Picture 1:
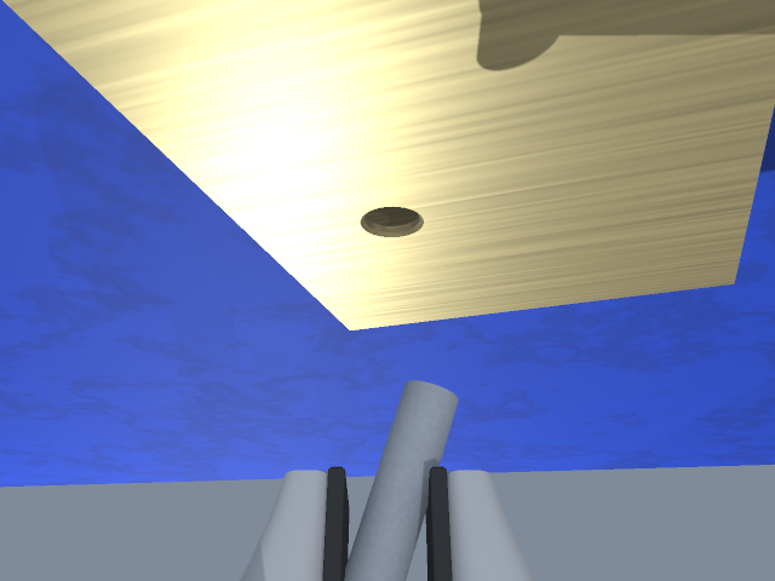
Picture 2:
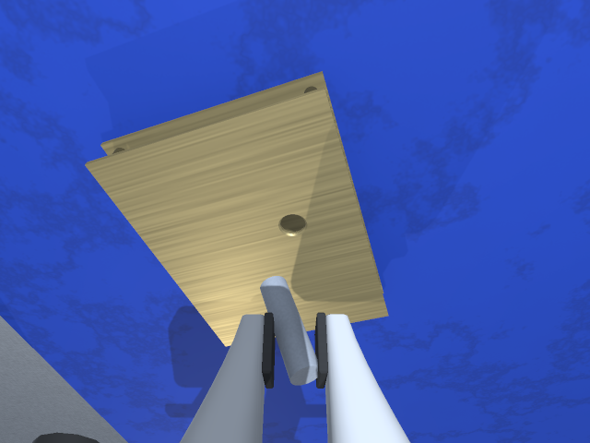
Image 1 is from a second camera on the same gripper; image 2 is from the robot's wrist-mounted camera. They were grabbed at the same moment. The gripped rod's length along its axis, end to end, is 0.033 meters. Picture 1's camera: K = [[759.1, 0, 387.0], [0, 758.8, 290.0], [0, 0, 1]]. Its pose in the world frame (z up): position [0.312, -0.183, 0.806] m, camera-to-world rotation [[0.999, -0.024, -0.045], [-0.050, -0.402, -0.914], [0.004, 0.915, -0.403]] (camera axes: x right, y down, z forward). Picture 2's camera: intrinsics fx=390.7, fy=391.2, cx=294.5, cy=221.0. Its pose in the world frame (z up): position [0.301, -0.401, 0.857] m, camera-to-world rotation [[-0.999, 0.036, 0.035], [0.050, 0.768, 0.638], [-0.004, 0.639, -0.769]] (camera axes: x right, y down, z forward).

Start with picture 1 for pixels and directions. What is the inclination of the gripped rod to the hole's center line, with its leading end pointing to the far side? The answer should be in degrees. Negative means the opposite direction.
1
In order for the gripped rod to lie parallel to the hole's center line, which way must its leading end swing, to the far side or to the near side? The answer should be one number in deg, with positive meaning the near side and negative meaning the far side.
1
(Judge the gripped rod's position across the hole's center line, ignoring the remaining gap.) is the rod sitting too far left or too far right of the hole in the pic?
too far right
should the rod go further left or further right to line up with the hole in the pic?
further left
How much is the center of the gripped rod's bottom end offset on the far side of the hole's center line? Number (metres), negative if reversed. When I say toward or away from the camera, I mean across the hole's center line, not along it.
0.0005
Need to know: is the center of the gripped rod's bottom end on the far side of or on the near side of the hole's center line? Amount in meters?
far side, 0.0005 m
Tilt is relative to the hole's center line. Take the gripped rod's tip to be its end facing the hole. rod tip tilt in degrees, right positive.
18
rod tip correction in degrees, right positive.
-18
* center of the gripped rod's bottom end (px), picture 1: [431, 392]
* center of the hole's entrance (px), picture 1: [392, 222]
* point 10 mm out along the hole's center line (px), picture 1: [392, 273]
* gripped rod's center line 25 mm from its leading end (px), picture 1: [384, 546]
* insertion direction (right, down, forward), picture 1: [0.00, -0.92, 0.40]
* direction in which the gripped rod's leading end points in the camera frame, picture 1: [0.31, -0.87, 0.39]
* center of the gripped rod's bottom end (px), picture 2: [273, 285]
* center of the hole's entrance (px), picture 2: [292, 225]
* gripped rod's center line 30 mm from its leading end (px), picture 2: [302, 365]
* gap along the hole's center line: 0.0311 m
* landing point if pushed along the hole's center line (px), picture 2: [277, 224]
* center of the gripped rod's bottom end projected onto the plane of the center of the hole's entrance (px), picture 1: [427, 223]
